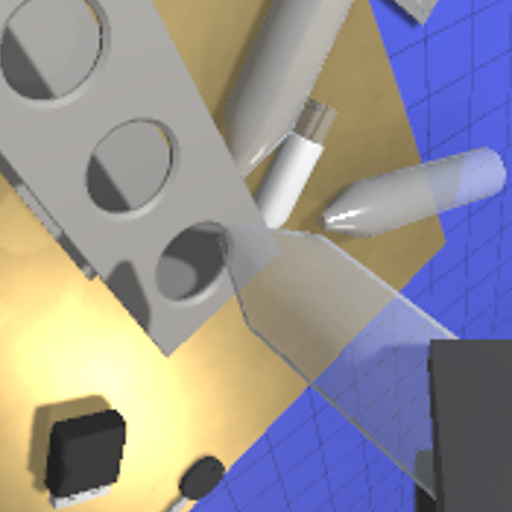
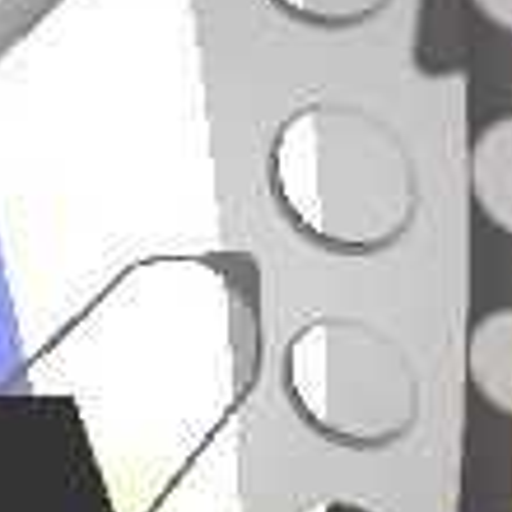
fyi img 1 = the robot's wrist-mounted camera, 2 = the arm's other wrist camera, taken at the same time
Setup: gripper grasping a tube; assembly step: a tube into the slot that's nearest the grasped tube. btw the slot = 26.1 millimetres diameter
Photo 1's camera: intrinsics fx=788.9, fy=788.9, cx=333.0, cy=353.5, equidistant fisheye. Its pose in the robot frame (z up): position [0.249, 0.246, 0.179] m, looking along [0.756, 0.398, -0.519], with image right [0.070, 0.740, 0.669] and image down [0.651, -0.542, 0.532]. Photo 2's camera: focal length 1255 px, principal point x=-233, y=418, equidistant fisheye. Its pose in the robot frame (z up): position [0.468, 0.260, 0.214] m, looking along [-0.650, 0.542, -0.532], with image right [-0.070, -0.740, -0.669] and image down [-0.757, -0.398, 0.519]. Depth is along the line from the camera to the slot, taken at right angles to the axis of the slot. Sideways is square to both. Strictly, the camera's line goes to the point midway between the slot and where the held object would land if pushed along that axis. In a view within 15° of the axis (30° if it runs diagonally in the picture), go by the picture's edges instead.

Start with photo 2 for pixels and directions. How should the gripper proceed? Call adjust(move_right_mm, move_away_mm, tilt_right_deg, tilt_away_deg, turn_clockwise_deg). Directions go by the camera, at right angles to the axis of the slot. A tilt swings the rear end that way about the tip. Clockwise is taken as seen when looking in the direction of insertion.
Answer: adjust(2.6, -0.1, -1, 2, 0)
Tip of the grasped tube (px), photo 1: x=229, y=235
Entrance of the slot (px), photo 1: x=133, y=170
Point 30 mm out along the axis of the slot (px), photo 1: x=197, y=219
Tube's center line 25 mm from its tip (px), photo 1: x=298, y=292
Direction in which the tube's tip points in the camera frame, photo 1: [-0.65, -0.56, 0.51]
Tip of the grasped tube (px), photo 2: x=241, y=268
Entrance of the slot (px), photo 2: x=341, y=181
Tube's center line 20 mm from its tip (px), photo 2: x=187, y=329
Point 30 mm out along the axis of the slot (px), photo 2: x=277, y=254
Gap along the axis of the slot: 39.2 mm
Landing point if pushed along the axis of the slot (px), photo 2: x=329, y=172
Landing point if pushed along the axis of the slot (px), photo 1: x=141, y=169
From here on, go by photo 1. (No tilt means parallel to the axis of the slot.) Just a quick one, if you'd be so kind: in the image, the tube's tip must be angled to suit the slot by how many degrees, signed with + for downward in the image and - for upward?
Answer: +2°
